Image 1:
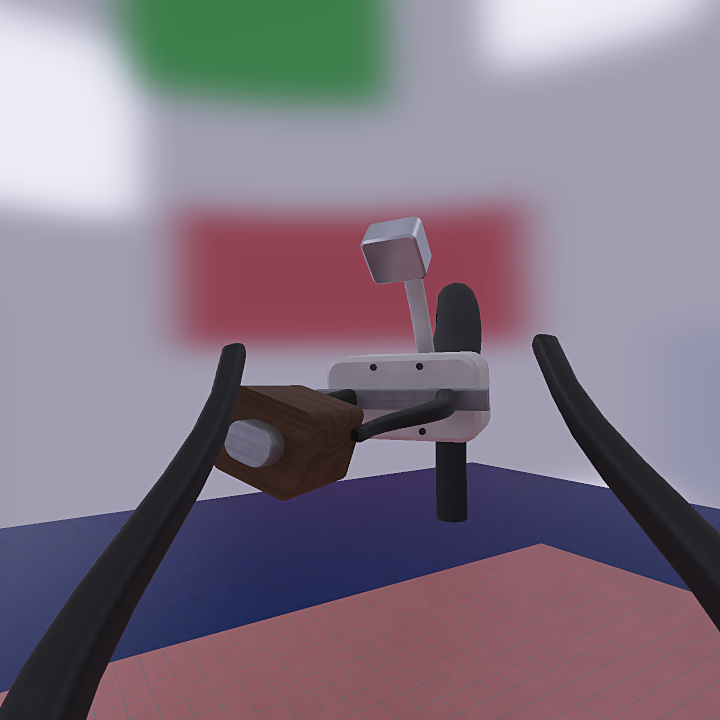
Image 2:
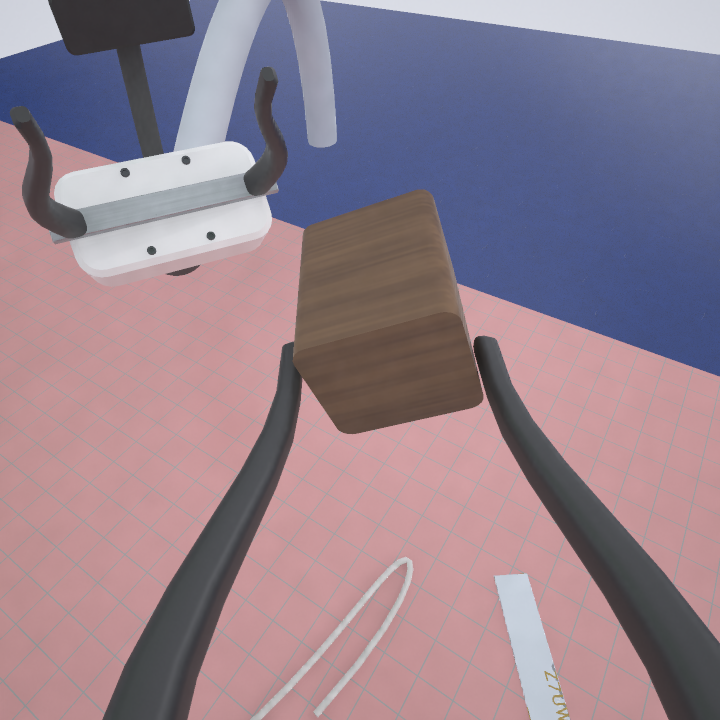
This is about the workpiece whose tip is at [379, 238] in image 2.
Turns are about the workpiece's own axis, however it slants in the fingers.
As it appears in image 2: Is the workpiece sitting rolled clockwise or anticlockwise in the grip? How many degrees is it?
anticlockwise, 19 degrees

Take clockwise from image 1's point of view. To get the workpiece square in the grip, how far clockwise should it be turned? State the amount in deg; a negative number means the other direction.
-19
